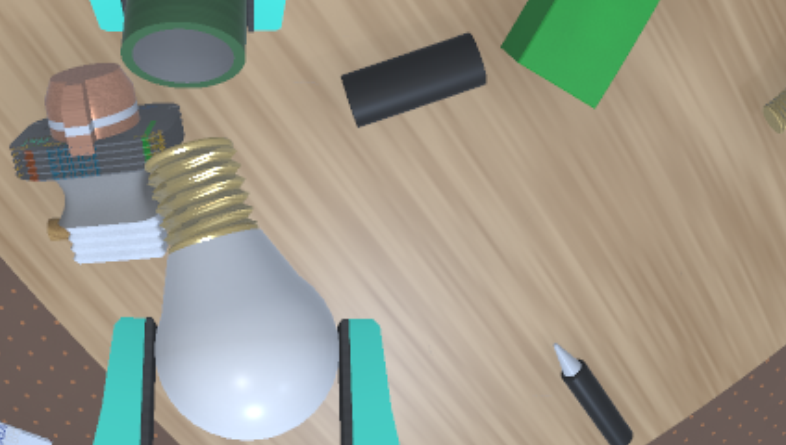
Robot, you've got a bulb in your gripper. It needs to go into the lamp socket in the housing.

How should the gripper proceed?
Tilt the bulb's back end 18° left and 11° closer to the camera, pivoting on its leading end. Shift the bulb 1.5 mm left and 7.8 mm closer to the camera. Then push it straight in.
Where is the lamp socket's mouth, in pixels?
(183, 57)
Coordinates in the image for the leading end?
(188, 152)
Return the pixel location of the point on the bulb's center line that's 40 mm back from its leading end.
(268, 416)
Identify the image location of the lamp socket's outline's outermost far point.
(181, 82)
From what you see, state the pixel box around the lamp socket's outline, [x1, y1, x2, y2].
[132, 29, 233, 82]
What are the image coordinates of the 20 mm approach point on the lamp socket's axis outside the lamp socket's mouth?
(176, 184)
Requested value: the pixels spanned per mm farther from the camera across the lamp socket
3.6
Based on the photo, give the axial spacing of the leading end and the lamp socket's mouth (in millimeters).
11.5 mm
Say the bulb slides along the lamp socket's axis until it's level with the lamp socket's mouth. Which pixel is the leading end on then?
(191, 84)
